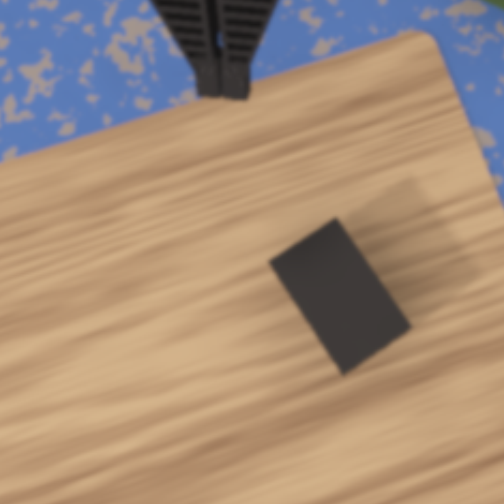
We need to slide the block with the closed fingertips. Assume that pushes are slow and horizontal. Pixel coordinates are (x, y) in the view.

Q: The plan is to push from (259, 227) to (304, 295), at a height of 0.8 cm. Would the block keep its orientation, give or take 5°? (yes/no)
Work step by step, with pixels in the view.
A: In the view, it goes mostly down.
The center of mass is at (339, 298).
The push's line passes left of the center of mass.
Pushing down, left of the center of mass, turns it counterclockwise.
Answer: no
